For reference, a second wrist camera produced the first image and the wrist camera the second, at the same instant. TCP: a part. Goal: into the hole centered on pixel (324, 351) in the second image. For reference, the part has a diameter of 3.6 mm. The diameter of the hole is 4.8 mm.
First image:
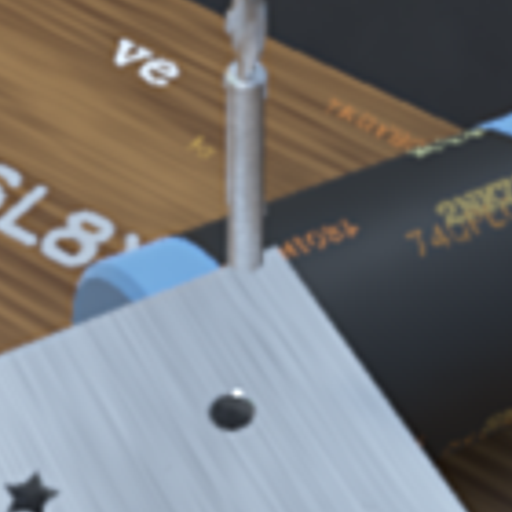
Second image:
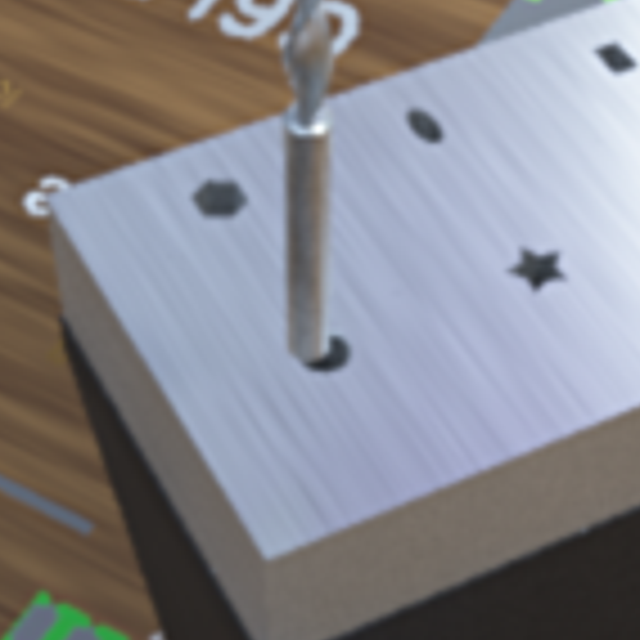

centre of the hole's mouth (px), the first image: x=231, y=411
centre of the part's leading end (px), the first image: x=246, y=262
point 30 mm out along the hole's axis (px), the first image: x=224, y=210
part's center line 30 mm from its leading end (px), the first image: x=246, y=23
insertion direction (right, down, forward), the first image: [0.01, 0.55, 0.83]
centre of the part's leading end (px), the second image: x=307, y=347
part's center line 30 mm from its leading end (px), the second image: x=307, y=56
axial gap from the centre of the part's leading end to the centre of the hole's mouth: 12.1 mm
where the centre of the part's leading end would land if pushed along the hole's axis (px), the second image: x=306, y=437
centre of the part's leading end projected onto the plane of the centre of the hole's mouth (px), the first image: x=247, y=336
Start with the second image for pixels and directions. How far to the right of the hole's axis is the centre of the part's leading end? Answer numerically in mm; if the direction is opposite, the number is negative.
-1.4
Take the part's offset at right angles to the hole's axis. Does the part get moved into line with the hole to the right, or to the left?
right
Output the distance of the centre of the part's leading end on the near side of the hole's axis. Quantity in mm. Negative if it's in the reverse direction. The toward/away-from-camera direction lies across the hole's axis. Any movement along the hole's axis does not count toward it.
10.1
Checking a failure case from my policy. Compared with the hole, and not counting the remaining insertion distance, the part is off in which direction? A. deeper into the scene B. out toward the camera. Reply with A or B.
B
